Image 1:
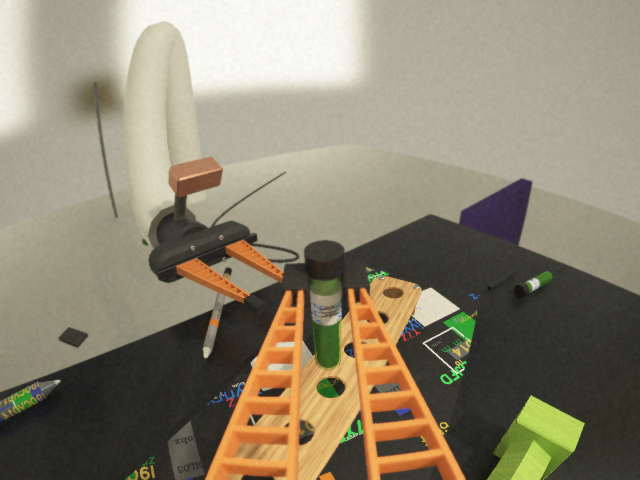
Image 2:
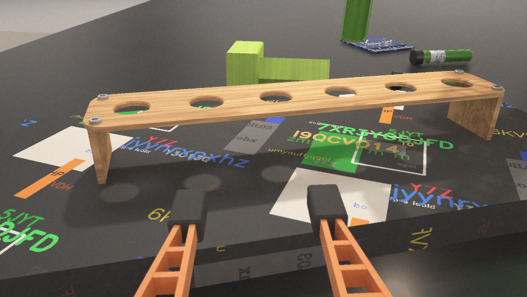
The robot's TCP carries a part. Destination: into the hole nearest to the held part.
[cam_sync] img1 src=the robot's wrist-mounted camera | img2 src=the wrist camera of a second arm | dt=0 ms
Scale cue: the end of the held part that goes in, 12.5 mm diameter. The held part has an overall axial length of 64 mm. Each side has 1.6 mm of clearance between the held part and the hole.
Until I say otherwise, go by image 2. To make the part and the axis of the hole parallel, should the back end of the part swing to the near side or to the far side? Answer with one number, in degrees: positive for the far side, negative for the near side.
-2
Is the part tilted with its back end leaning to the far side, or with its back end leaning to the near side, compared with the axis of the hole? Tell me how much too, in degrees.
2° to the far side
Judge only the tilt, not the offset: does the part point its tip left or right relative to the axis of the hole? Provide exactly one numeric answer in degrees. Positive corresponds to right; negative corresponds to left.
-3
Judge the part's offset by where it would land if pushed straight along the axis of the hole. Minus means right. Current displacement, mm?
-3.3 mm
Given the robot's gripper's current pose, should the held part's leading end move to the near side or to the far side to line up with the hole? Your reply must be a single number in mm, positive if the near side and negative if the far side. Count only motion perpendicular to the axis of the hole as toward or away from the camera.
2.5
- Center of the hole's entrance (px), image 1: x=330, y=386
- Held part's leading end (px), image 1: x=328, y=361
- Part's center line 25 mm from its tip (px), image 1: x=326, y=325
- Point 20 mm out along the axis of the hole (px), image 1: x=330, y=362
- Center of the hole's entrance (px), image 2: x=340, y=91
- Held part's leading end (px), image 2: x=352, y=39
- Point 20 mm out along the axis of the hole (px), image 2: x=344, y=51
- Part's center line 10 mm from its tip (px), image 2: x=356, y=18
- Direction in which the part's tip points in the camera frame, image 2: [-0.06, 0.90, 0.44]
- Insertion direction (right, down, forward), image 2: [0.00, 0.89, 0.45]
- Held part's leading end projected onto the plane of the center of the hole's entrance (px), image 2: x=347, y=90
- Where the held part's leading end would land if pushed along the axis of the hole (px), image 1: x=328, y=391
